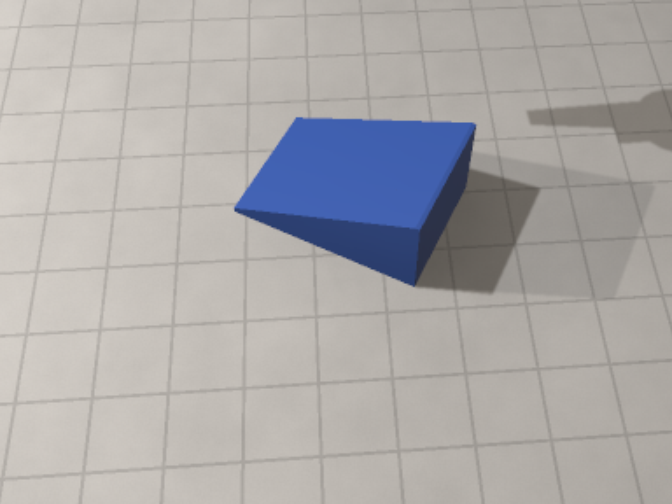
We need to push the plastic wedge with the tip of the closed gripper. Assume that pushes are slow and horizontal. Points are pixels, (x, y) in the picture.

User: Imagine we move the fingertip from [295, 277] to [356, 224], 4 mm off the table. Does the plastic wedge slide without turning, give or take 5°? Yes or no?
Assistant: Yes
